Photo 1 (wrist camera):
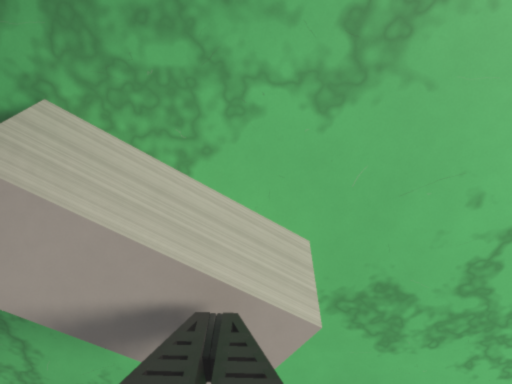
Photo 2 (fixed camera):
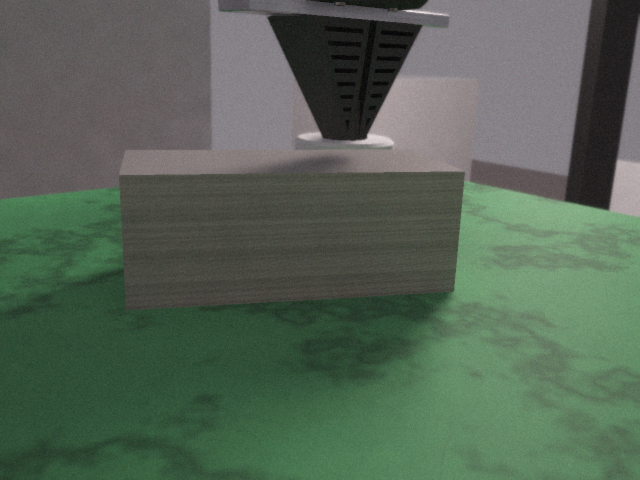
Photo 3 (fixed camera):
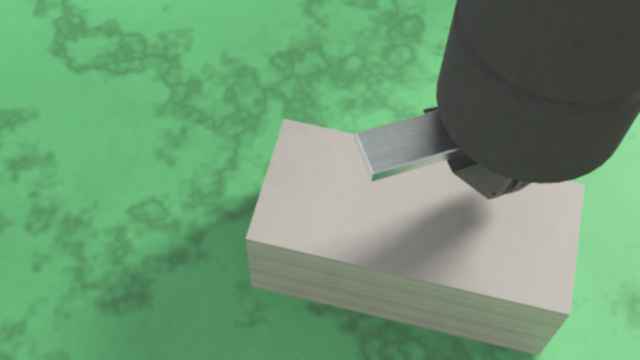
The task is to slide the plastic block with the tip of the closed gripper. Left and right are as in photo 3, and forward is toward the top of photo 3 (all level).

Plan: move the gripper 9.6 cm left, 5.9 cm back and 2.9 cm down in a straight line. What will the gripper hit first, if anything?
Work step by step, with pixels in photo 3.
Path of the gripper's tip: [497, 181] to [262, 340]
Height above the table: 5.8 cm to 2.9 cm
After 3.0 cm, a finger hits the plastic block at [440, 236].
Answer: The plastic block
